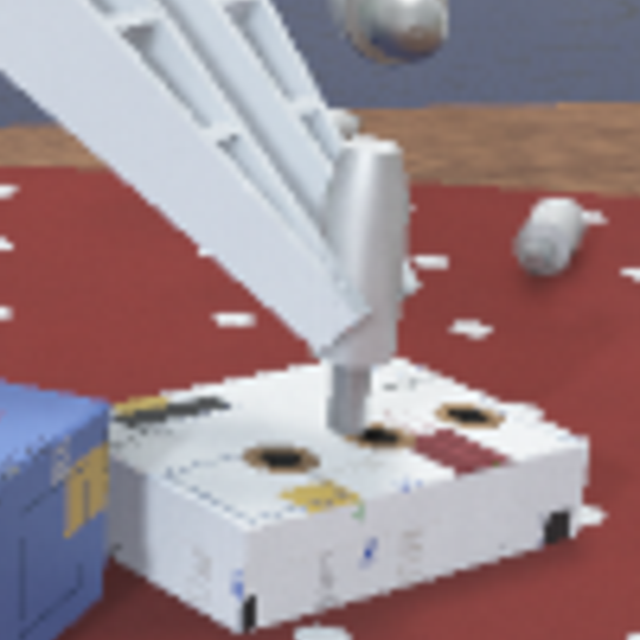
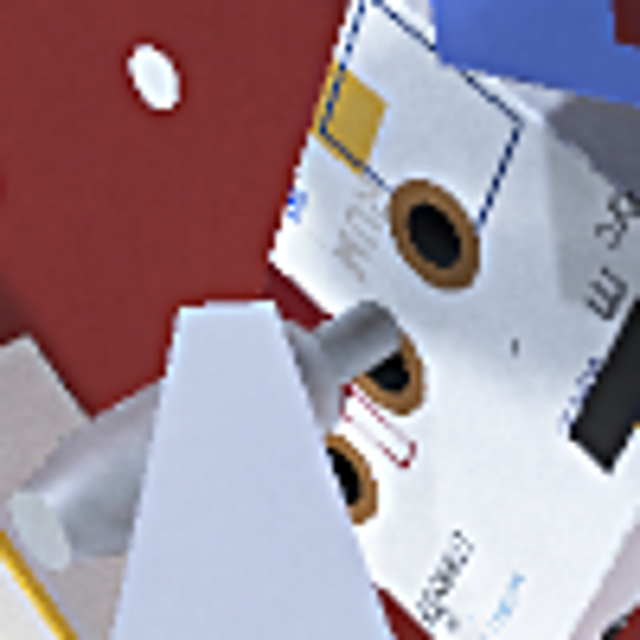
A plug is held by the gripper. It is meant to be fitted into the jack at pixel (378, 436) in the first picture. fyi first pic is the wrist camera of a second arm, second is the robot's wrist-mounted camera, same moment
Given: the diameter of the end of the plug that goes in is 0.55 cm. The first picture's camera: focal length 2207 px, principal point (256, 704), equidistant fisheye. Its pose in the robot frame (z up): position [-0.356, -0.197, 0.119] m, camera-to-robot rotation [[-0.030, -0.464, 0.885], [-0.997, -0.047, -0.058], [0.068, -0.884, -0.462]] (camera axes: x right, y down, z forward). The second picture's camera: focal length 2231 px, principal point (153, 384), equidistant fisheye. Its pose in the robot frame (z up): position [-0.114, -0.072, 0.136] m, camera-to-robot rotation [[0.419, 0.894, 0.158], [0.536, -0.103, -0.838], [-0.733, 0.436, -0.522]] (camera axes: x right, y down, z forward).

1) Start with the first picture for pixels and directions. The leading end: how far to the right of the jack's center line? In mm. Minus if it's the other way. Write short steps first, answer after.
Leading end at (345, 431), jack at (378, 436)
Gap along the axis ≈ 2.1 mm
Pushed straight in, it lands at (344, 445)
Its miss has a component of 33.2 px to the left
Scale that way ≈ 7.38 px/mm
Offset = 33.2 / 7.38 = 4.5 mm
Answer: -4.5
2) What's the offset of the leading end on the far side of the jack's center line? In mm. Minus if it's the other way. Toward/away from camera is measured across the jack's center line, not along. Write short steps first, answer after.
The first picture: leading end at (345, 431), jack at (378, 436)
The second picture: leading end at (383, 324), jack at (383, 363)
Let g be the gap along the axis, d the offset away from the first picture's camera, and s the offset to the right in the first picture
s ≈ -4.5 mm
In the first picture it looks 0.3 mm out along the axis: 0.94 g + 0.35 d = 0.3
In the second picture it looks -3.0 mm across the axis (down is positive): 0.94 d - 0.34 s = -3.0
Solving: g = 2.1 mm, d = -4.8 mm
Answer: -4.8
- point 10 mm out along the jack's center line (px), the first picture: (385, 367)
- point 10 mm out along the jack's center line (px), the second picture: (307, 412)
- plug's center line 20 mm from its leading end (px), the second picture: (219, 422)
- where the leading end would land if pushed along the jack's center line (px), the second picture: (399, 314)
